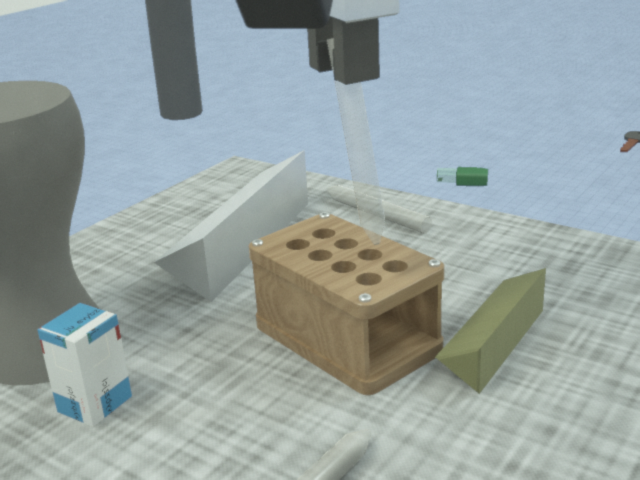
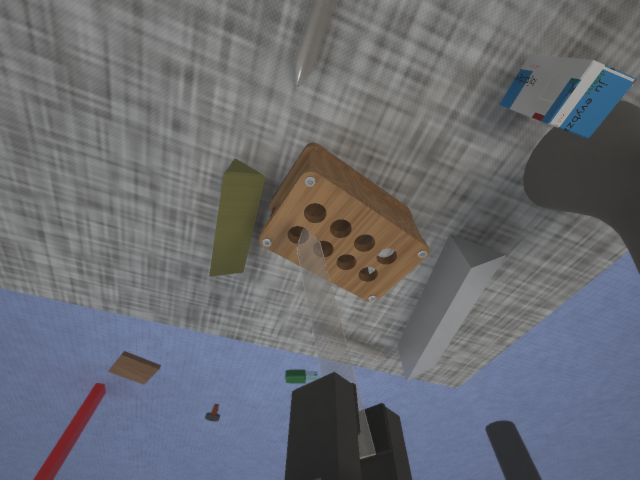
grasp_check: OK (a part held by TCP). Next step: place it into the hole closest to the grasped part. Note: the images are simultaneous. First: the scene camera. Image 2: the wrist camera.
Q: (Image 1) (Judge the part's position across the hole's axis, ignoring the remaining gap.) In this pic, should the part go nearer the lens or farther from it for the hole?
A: Farther
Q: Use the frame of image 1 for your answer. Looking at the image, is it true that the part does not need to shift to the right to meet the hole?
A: Yes
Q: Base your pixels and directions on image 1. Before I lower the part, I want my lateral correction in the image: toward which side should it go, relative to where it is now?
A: The left.
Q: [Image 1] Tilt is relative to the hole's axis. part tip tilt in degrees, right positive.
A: 8
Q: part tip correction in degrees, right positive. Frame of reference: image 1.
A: -8
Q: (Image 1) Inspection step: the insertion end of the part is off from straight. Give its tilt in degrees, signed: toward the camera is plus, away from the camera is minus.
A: 16°
